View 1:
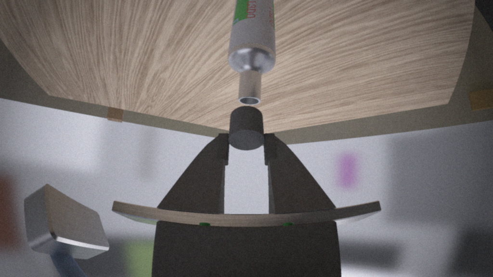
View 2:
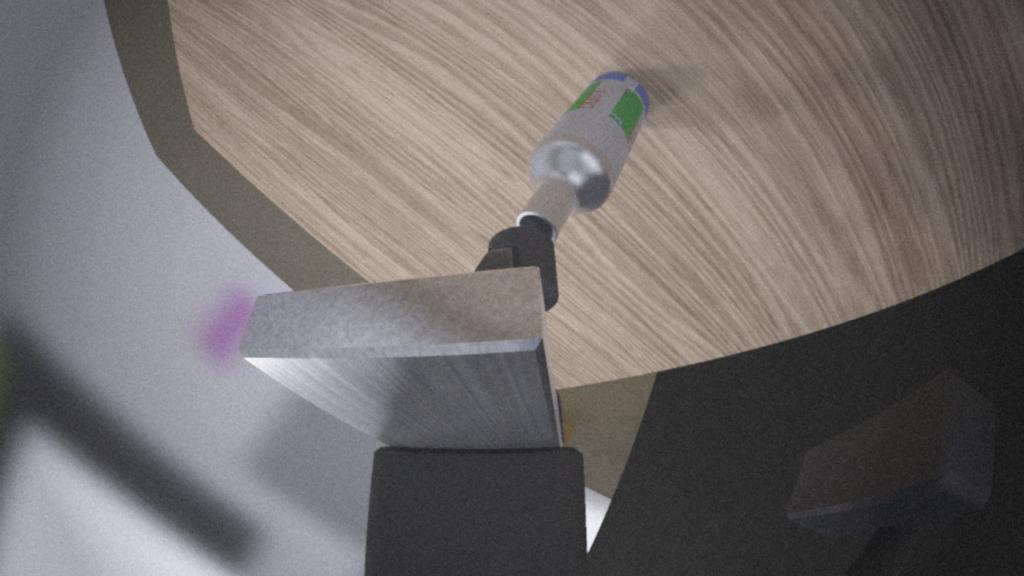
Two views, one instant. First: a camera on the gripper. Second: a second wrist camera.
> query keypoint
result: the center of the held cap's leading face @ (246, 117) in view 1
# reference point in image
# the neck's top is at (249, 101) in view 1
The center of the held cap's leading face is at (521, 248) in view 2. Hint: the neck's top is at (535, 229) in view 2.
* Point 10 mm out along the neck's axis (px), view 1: (248, 115)
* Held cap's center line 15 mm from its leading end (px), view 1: (246, 136)
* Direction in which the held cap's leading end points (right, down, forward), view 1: [0.00, -0.81, 0.58]
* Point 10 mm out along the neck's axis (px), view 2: (522, 249)
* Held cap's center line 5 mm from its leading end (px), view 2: (521, 261)
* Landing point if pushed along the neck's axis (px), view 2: (535, 226)
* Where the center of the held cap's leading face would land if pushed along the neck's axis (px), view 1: (247, 101)
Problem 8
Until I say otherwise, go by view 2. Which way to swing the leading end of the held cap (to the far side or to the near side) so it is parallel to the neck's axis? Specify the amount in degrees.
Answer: Near side, 10°
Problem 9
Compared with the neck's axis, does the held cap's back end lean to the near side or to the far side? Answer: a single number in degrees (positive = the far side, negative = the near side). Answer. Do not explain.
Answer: -10
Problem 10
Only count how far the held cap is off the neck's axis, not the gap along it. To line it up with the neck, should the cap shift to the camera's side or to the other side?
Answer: the other side
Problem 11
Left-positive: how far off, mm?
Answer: 0.6 mm
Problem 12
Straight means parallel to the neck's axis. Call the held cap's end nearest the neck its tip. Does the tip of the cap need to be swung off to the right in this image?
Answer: Yes.
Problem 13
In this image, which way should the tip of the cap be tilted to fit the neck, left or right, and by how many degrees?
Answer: Right, 24 degrees
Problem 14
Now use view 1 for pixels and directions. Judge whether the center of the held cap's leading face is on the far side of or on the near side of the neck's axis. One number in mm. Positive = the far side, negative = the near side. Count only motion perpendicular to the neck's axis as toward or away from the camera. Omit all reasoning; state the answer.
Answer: 0.1
